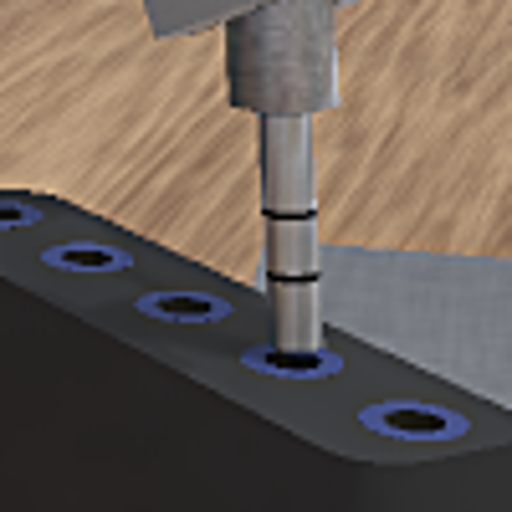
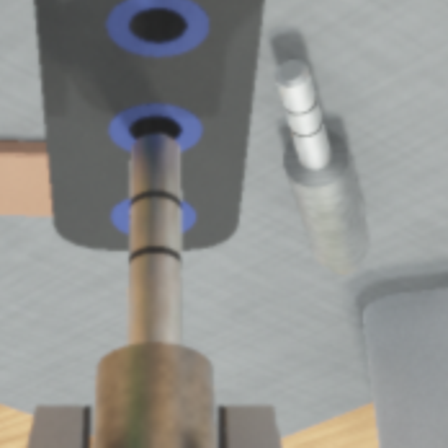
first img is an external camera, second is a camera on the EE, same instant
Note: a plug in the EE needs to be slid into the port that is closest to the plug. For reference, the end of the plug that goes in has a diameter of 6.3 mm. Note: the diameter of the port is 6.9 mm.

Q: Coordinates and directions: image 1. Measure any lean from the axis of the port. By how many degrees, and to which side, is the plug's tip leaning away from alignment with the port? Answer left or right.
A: 2 degrees, right

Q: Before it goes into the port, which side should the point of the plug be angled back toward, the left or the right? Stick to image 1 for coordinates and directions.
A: It should be angled back toward the left.

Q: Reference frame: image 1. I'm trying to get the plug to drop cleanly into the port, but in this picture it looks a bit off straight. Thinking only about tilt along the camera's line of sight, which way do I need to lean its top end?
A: Toward the camera

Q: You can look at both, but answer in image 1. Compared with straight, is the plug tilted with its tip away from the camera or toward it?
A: It's tilted with its tip toward the camera.

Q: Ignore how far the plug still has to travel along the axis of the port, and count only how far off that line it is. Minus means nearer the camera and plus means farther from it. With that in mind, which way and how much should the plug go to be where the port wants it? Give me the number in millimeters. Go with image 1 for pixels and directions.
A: +0.7 mm
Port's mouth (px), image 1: (292, 360)
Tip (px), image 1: (297, 351)
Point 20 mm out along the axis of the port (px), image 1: (290, 196)
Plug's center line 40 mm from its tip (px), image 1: (278, 19)
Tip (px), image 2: (155, 143)
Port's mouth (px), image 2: (155, 130)
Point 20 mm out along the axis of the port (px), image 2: (155, 277)
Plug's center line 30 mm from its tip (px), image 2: (154, 371)
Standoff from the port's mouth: 1.4 mm
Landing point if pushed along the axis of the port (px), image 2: (155, 134)
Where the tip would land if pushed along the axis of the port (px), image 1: (297, 363)
